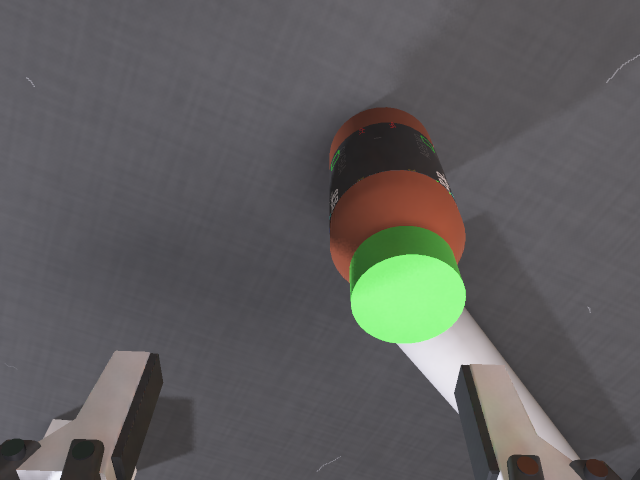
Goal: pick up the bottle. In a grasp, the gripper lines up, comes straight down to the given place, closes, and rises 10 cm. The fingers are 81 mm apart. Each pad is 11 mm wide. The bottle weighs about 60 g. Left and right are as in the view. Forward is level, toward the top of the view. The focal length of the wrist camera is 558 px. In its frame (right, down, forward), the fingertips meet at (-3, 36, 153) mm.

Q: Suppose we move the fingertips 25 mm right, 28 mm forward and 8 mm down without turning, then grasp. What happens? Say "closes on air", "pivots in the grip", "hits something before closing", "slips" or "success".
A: success

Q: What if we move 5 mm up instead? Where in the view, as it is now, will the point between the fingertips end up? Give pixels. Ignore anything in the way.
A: (309, 385)

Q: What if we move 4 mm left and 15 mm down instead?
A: (297, 335)
